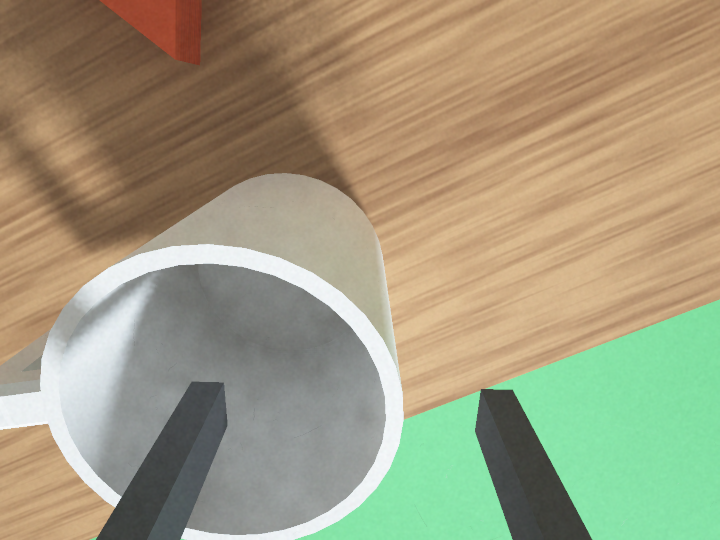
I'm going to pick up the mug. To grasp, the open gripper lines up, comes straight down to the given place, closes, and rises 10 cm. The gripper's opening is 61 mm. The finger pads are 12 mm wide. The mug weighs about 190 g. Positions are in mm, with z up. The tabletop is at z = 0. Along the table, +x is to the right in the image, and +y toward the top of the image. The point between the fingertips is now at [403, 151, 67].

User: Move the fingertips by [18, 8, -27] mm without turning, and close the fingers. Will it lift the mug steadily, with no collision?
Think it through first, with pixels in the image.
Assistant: Open fingertips: [310, 322] and [518, 328]
Their height above the table: 40 mm
Way in: clear.
The fingers overlap it by 45 mm from their tips.
Width at the pads: 3 mm
Once gripped, the pads press on it about 10° from head-on.
Weight: about 190 g
Center of mass: [249, 314], 40 mm horizontally from the middle of where it's gripped
The pads can hold that.
Answer: Yes.

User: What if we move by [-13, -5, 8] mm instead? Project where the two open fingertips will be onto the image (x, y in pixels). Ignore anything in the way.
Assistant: [161, 440] and [426, 446]

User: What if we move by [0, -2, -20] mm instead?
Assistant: [246, 364] and [459, 370]

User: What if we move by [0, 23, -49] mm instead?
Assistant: [261, 251] and [447, 257]
